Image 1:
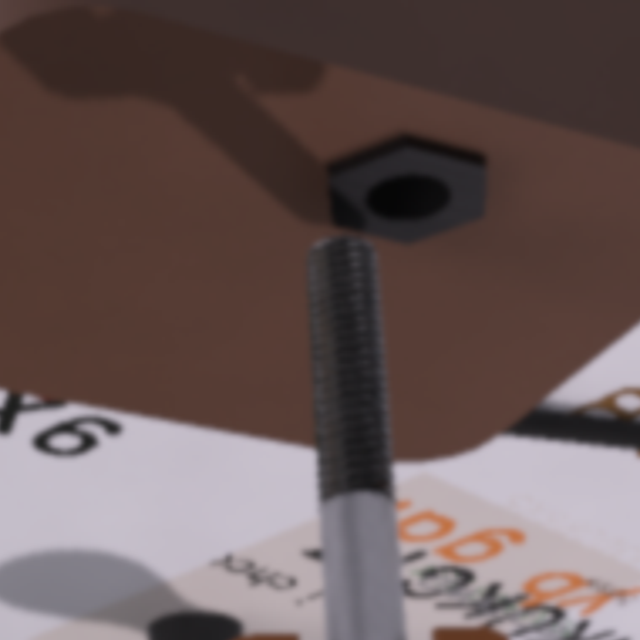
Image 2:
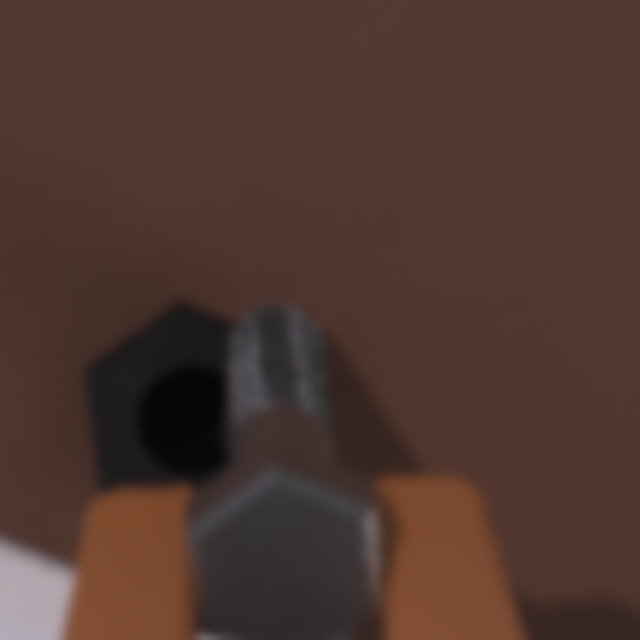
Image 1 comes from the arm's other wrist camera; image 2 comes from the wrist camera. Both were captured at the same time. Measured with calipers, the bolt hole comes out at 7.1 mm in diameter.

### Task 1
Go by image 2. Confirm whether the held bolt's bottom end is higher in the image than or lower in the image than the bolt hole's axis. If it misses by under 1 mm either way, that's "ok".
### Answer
Higher
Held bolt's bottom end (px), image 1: (341, 252)
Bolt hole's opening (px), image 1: (408, 198)
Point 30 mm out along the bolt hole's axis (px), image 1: (441, 559)
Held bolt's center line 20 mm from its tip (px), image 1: (356, 482)
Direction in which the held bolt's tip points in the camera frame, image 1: [-0.05, -0.74, 0.67]
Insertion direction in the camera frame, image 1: [-0.05, -0.75, 0.66]
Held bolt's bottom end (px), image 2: (277, 349)
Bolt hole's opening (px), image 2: (193, 421)
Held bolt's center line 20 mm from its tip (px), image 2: (280, 442)
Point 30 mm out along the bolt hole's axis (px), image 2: (184, 569)
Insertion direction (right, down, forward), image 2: [-0.06, -0.23, 0.97]
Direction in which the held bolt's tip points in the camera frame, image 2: [-0.06, -0.24, 0.97]
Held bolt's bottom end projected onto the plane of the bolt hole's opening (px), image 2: (277, 341)
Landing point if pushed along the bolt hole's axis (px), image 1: (340, 231)
